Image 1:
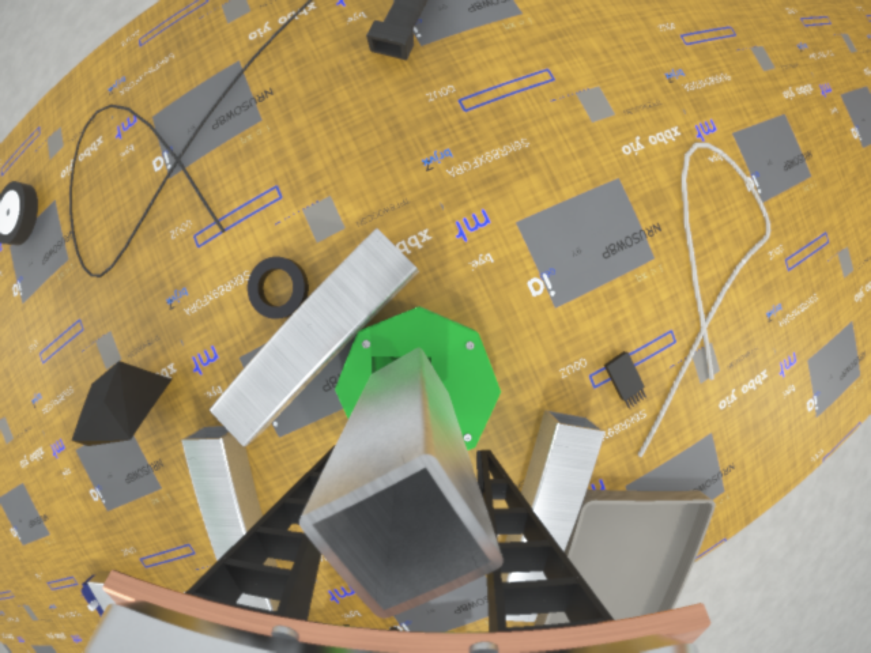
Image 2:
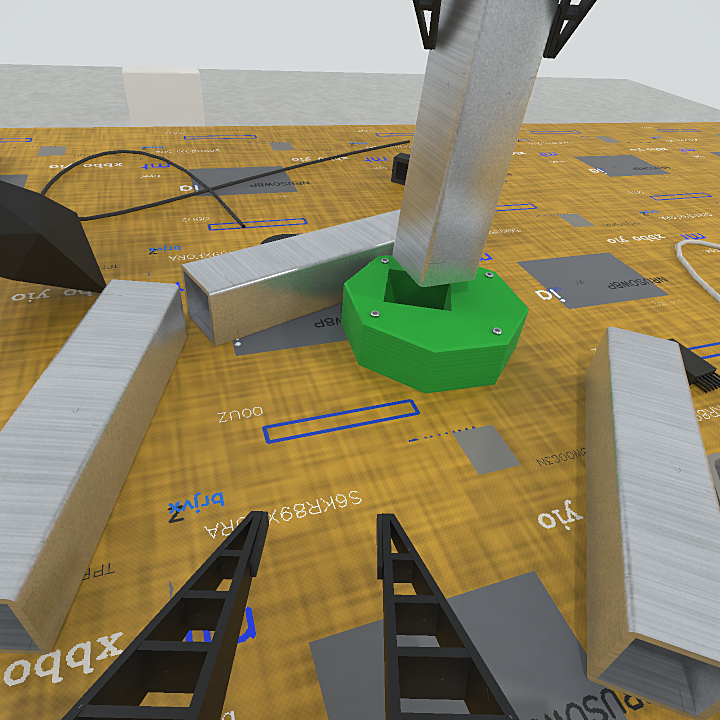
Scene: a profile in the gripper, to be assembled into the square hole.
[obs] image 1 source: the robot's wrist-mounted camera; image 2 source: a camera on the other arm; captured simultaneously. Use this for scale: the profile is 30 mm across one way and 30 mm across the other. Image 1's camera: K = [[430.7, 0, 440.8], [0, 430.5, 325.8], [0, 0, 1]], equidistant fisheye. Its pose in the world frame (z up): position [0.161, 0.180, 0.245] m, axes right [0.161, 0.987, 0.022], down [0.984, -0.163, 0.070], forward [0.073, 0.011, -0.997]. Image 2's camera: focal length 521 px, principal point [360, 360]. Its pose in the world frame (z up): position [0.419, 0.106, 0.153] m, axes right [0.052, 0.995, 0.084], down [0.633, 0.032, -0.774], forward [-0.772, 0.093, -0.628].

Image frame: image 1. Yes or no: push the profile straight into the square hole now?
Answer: No. Swing the profile's tail end 2° to the left, pivoting on its tip. Turn it 31° clockwise, as seen from its tail end. Move the profile 4.9 mm to the left and 2.3 mm toward the bottom of the picture. Then guide it straight in.

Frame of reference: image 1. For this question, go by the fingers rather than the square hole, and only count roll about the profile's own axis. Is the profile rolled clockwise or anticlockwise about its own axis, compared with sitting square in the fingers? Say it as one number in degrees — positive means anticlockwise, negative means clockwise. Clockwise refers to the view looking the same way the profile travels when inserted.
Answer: 31
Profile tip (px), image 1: [409, 386]
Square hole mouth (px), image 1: [401, 386]
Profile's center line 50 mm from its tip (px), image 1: [408, 416]
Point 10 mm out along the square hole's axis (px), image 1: [400, 390]
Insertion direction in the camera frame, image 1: [-0.02, -0.07, 1.00]
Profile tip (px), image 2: [432, 266]
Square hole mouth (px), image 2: [418, 288]
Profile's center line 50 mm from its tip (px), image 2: [458, 159]
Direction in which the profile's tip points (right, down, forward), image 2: [-0.12, 0.76, 0.64]
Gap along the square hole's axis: 11.6 mm
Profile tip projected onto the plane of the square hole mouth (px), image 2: [428, 287]
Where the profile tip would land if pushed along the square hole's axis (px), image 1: [410, 382]

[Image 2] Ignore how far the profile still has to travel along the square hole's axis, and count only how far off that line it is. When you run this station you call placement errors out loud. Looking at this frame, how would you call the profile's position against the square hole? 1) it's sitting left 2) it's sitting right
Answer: 2

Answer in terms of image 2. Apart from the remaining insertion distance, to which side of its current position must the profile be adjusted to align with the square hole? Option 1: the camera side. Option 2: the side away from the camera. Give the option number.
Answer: 1

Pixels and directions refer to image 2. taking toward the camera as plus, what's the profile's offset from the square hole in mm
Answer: -2.6 mm
